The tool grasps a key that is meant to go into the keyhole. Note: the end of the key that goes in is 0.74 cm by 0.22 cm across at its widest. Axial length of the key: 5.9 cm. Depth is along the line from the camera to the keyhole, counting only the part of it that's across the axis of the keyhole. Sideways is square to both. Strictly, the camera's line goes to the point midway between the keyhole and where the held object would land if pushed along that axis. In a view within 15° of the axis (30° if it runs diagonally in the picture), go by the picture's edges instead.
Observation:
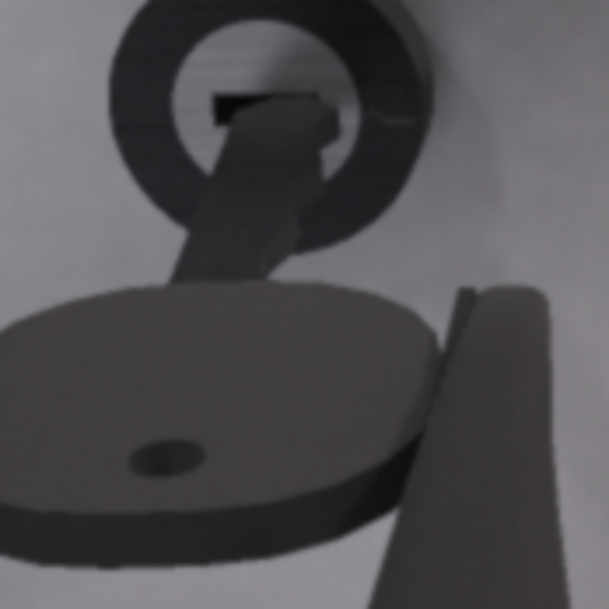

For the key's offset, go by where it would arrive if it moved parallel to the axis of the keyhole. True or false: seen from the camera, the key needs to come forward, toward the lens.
False
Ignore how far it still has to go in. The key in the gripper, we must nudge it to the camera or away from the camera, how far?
Away from the camera, 1 mm.
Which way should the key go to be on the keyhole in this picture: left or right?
left
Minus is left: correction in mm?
-2 mm
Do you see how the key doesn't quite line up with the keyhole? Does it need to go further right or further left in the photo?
It needs to go further left.
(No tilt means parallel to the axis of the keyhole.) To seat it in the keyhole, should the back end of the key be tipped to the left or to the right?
left
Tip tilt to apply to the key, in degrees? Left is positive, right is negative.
-4°
